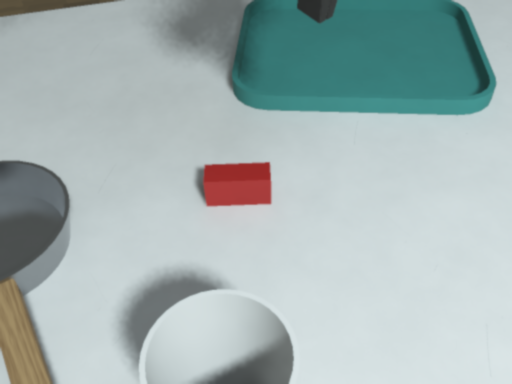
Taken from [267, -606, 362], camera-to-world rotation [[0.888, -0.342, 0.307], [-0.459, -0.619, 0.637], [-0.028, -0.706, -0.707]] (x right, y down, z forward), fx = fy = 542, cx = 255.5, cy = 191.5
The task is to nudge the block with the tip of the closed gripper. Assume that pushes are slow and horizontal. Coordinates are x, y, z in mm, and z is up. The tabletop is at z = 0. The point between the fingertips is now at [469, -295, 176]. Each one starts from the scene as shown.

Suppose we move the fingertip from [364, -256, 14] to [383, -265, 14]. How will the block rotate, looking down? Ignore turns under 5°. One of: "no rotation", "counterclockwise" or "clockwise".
no rotation

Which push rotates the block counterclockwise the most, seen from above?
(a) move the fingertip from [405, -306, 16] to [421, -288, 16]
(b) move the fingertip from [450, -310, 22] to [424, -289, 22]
(a)

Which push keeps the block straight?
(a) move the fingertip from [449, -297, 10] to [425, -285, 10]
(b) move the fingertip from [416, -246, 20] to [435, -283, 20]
(a)

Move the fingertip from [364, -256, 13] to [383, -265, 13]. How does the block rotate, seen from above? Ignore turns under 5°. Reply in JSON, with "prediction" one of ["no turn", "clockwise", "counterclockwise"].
{"prediction": "no turn"}

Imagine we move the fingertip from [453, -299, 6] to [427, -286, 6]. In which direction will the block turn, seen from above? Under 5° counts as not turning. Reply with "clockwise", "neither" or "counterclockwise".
neither

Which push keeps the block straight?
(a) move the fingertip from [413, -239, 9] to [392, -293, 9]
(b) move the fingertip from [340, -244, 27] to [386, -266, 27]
(b)
